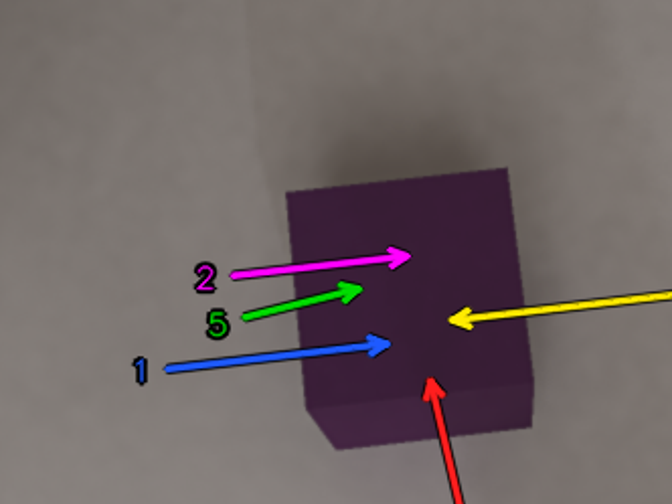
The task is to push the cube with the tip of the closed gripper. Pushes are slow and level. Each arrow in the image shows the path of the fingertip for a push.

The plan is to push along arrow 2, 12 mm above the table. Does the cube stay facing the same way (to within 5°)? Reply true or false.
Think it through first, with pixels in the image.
The push goes from (233, 275) to (407, 256).
In the image, it goes mostly right.
The center of mass is at (416, 317). Projected to the push's height, it's at (420, 333).
The push's line passes above the center of mass.
Pushing right, above the center of mass, turns it clockwise.
Answer: false
